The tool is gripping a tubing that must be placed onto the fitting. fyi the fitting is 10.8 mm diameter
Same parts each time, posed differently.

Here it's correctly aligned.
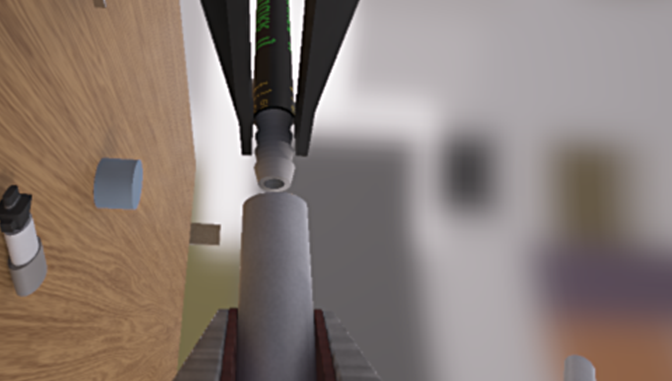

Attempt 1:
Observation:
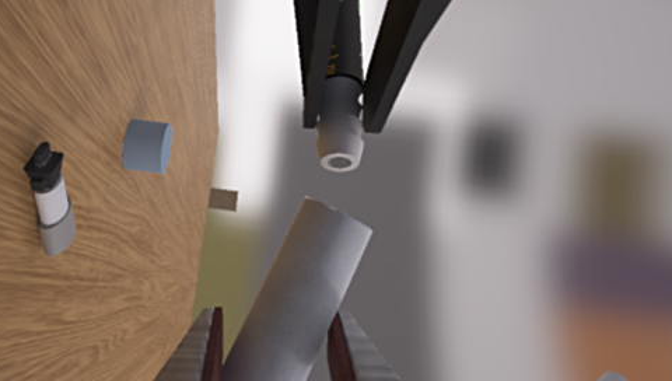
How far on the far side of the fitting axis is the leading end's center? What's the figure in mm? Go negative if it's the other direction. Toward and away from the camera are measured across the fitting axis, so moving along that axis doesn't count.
+4.0

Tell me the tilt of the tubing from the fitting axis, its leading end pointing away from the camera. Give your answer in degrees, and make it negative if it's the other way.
-17

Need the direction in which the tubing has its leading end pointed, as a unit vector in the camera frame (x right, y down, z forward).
[0.46, -0.87, 0.18]

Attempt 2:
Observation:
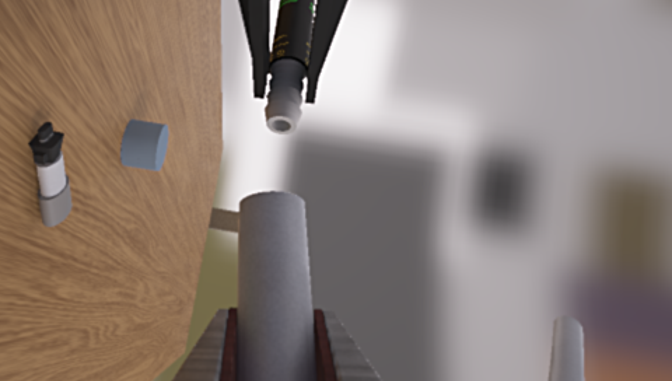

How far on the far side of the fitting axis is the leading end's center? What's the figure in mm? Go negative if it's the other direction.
0.0

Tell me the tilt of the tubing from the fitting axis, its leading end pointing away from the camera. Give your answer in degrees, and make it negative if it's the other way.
-4

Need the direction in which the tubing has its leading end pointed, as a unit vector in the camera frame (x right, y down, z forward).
[0.00, -0.84, 0.55]

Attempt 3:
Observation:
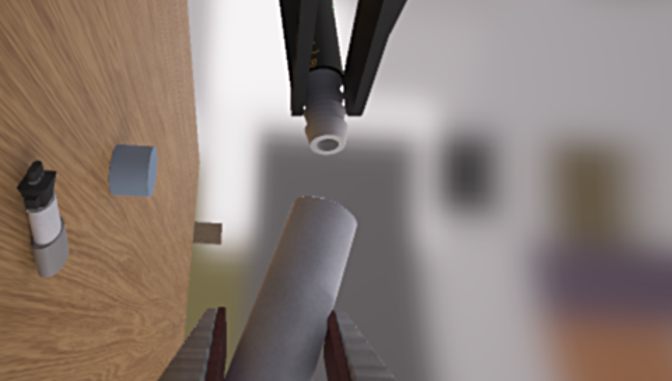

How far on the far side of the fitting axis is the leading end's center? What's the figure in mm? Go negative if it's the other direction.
+10.4

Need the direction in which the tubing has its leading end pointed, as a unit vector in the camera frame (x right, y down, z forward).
[0.39, -0.73, 0.56]

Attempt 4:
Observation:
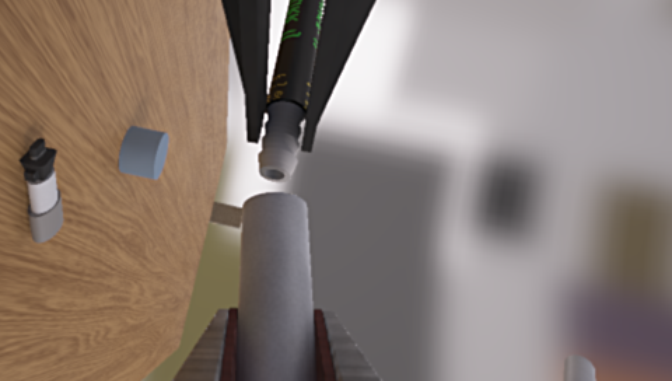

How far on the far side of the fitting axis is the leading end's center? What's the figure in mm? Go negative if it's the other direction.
-0.7

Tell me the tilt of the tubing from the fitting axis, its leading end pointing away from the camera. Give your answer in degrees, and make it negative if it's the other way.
+2

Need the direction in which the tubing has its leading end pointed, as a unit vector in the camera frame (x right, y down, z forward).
[0.03, -0.79, 0.61]

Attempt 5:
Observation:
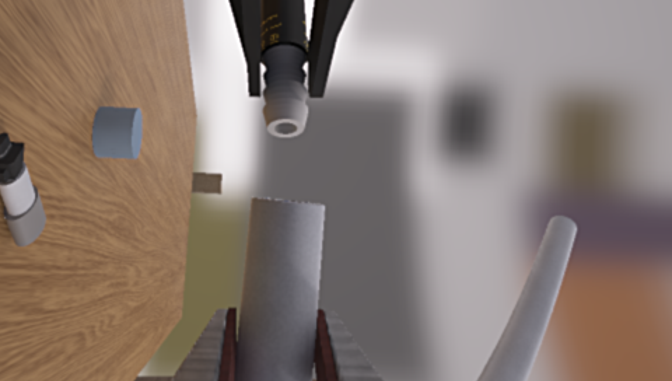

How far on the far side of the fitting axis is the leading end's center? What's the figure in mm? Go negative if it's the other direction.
+3.7

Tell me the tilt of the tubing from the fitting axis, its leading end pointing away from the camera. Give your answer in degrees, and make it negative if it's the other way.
-21

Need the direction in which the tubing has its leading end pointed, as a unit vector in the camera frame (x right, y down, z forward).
[0.10, -0.98, 0.17]

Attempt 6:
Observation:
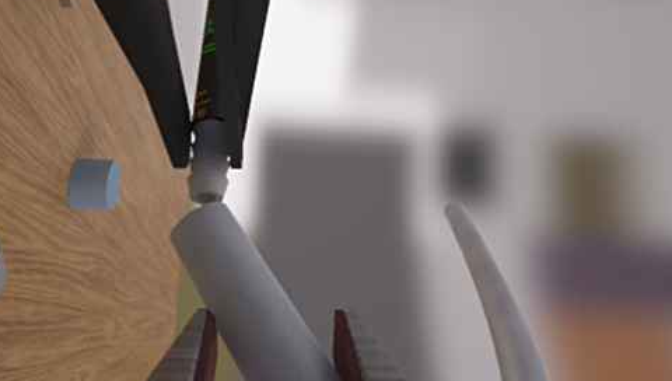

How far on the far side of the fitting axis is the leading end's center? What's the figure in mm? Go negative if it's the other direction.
+1.2

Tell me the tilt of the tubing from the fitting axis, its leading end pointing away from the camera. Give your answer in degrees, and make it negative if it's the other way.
+7

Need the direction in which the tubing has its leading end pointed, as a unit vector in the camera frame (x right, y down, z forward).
[-0.53, -0.66, 0.53]

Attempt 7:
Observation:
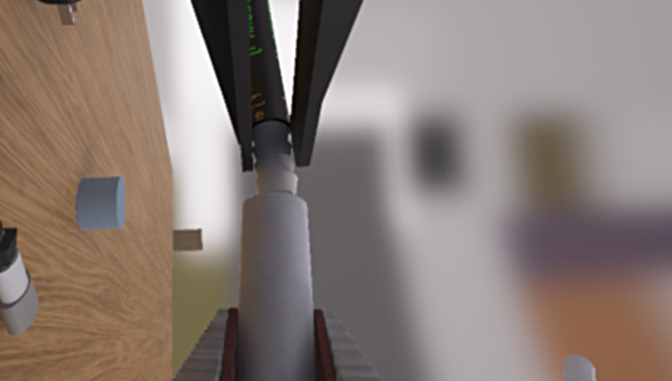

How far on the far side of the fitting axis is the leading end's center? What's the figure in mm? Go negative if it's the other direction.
-0.7

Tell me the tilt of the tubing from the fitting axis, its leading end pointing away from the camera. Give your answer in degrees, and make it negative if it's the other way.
+1

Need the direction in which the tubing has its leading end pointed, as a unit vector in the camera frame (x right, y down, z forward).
[0.03, -0.79, 0.61]
